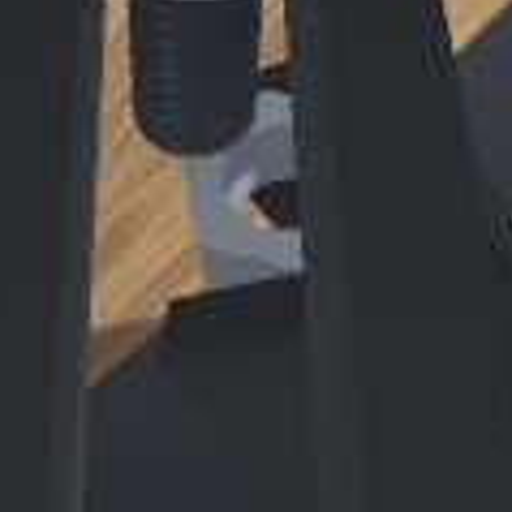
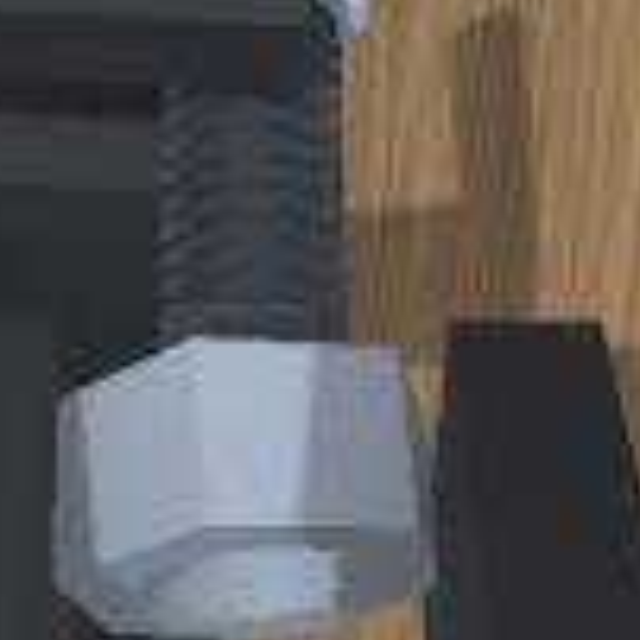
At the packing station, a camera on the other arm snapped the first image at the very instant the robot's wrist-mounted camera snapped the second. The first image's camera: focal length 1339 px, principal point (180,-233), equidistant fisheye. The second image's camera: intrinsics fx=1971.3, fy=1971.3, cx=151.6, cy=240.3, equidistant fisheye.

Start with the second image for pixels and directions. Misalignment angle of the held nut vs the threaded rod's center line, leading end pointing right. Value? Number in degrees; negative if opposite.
-5

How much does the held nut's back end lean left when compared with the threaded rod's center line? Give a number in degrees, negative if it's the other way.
-5

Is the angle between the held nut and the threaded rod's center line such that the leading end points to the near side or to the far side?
far side

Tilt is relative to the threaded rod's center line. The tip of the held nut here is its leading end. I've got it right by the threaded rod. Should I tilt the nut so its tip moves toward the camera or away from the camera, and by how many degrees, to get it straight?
Tip toward the camera, 4°

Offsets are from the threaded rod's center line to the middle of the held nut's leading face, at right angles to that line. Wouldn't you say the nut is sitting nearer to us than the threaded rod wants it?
Yes

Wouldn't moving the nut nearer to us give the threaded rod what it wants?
No

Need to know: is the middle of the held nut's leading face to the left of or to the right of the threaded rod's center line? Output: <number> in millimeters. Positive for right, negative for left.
-1

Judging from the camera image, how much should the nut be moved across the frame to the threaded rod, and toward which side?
1 mm toward the right

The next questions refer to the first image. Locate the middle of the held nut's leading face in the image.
(287,176)

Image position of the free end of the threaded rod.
(194,112)

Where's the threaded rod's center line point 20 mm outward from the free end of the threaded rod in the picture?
(193,232)

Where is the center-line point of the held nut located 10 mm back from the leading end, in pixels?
(289,228)

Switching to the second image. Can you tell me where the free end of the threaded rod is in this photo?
(254,346)

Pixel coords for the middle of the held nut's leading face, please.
(240,411)

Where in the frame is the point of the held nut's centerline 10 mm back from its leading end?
(256,582)

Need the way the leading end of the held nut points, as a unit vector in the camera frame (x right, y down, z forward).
[-0.06, -0.89, 0.46]

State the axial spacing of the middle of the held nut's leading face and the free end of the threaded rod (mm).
7 mm

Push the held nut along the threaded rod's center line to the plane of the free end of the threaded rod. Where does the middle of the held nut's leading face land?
(240,290)

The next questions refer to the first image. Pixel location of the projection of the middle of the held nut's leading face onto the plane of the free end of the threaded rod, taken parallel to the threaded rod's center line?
(291,130)
